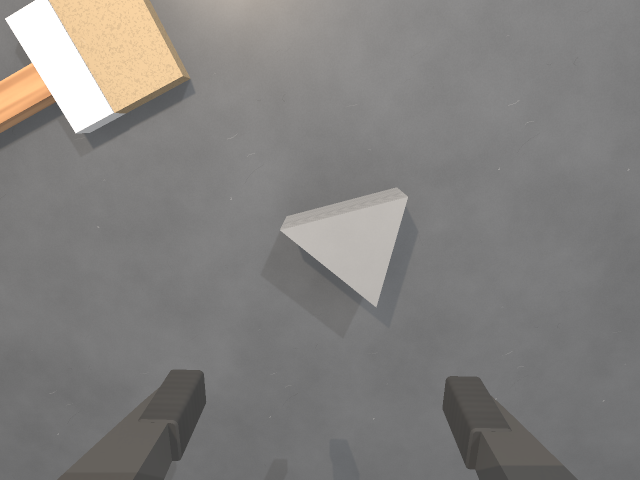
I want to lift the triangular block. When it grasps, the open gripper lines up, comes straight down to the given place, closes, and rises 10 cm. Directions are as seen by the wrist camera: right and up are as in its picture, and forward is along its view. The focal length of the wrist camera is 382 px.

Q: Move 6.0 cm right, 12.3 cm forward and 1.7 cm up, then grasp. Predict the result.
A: A finger hits the triangular block on the way in.

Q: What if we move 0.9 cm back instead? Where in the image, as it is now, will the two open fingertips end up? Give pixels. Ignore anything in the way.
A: [195, 400] and [454, 406]

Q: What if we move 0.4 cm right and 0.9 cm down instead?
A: [217, 418] and [455, 424]

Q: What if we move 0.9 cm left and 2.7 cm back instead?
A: [129, 435] and [444, 443]

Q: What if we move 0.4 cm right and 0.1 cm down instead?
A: [218, 392] and [457, 398]

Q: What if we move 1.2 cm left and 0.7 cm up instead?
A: [164, 364] and [402, 370]

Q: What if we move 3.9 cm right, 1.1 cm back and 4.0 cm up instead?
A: [342, 251] and [609, 256]

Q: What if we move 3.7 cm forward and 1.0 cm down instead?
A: [234, 376] and [412, 381]
